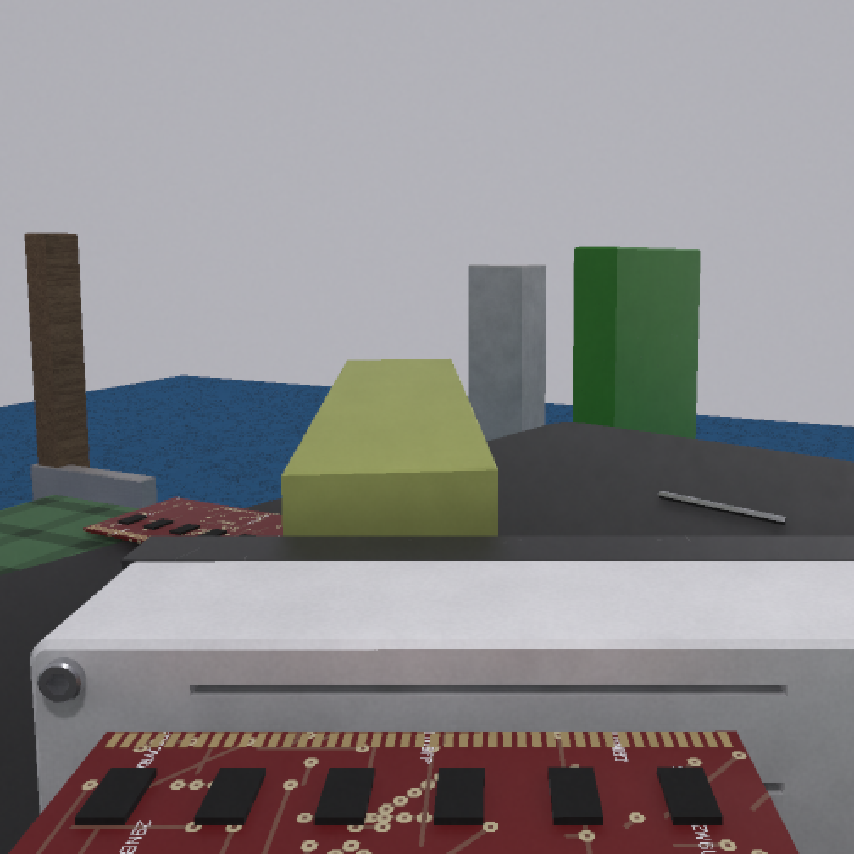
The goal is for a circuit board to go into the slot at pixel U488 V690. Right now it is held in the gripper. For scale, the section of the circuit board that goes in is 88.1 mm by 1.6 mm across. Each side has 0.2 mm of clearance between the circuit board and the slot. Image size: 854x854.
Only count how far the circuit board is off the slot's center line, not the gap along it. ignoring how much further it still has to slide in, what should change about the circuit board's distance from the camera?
make it closer

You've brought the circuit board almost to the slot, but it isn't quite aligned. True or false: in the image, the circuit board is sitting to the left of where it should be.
True

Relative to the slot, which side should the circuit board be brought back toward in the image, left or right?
Right
